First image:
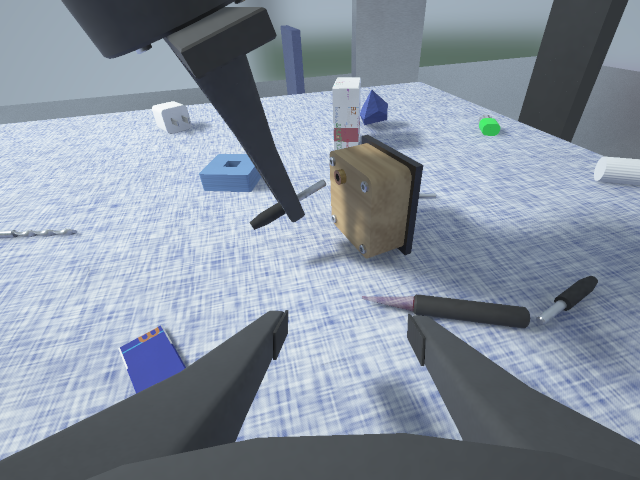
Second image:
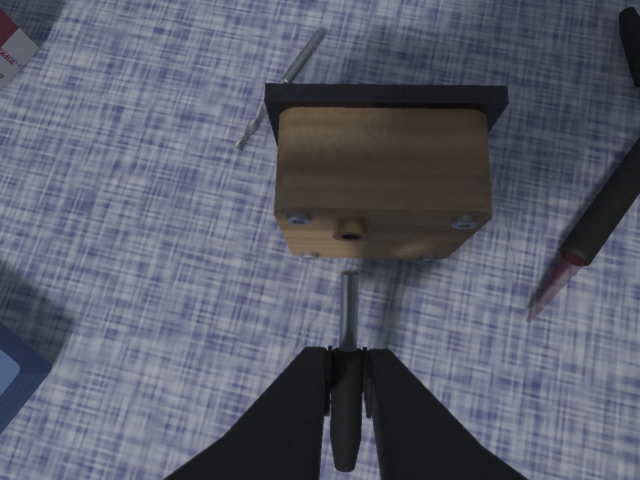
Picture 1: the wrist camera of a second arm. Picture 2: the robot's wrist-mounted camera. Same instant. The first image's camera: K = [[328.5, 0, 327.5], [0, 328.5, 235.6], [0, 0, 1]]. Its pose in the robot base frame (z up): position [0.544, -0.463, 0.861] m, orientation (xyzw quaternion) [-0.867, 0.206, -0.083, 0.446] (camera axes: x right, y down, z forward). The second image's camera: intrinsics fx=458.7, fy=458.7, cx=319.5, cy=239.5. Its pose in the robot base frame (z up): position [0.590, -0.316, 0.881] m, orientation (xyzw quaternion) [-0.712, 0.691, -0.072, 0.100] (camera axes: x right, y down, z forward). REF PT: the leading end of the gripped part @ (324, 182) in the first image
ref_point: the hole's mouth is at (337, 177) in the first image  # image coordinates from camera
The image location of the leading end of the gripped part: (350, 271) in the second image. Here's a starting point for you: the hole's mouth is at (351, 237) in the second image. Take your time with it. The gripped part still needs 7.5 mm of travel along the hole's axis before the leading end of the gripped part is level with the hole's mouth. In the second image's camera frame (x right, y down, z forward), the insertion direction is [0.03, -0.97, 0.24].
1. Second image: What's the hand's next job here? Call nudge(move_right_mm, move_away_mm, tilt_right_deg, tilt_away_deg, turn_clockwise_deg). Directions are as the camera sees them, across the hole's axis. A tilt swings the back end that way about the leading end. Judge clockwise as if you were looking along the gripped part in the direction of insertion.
nudge(0.1, -0.7, 0, -19, 0)

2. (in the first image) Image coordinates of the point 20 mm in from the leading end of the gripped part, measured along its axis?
(292, 201)

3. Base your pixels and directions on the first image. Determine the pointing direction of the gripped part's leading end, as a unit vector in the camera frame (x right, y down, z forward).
[0.84, -0.53, 0.12]

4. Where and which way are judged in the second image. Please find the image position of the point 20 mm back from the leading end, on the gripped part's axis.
(347, 360)

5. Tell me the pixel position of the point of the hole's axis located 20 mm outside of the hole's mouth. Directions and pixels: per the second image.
(349, 329)

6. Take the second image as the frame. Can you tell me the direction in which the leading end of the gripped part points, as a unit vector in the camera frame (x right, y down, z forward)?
[0.02, -1.00, -0.08]

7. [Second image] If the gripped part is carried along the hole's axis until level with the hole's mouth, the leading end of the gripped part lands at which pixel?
(350, 237)

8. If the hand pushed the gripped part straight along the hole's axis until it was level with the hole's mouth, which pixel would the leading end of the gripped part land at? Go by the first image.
(337, 178)
